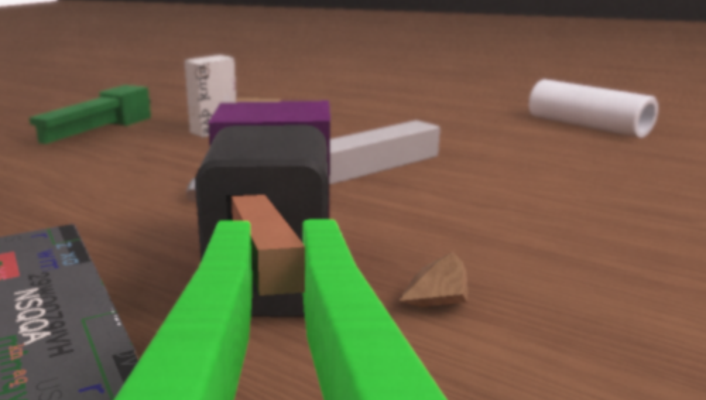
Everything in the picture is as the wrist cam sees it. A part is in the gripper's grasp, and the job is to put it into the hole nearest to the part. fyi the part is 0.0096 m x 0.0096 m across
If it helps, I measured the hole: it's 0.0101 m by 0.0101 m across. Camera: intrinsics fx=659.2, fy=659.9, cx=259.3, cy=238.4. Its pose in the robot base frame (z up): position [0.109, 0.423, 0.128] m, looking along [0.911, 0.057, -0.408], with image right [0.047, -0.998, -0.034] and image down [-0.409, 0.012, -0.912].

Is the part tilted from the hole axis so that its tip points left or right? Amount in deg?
9 degrees left
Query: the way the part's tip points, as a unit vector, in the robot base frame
[0.97, 0.18, -0.18]
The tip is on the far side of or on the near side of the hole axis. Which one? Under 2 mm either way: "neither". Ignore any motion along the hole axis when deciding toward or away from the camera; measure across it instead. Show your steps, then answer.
Tip at [248, 212], hole at [243, 211]
Gap along the axis ≈ 5.9 mm
Pushed straight in, it lands at [250, 204]
Its miss has a component of 7.9 px to the near side
Scale that way ≈ 3.07 px/mm
Offset = 7.9 / 3.07 = 2.6 mm
=> Near side
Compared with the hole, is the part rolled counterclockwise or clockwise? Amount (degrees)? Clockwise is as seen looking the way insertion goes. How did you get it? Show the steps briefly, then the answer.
Across its tip, its midline runs from [232, 212] to [265, 211]
Matched to the hole, that would run from [232, 213] to [265, 211]
So it's rolled about 0°
=> 0 degrees
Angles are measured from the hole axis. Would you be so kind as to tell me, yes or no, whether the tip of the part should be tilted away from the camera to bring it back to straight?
No
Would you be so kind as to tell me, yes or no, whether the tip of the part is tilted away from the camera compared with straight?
Yes
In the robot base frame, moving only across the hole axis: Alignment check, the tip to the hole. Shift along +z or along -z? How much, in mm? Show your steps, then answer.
Move right ≈ -1.7 mm, along [-0.03, -0.96, -0.28]
Move to the far side ≈ 2.6 mm, along [0.01, 0.28, -0.96]
z: -1.7 × -0.28 + 2.6 × -0.96 = -2.0 mm
=> 2.0 mm -z
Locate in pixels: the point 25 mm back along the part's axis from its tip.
[259, 230]
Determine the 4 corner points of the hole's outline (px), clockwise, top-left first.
[225, 195], [259, 195], [260, 226], [227, 226]
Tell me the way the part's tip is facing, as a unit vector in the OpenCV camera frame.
[-0.13, -0.23, 0.96]
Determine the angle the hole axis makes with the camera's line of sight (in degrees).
23
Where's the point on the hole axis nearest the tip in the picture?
[241, 218]
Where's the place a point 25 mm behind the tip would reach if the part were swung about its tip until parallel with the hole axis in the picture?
[239, 248]
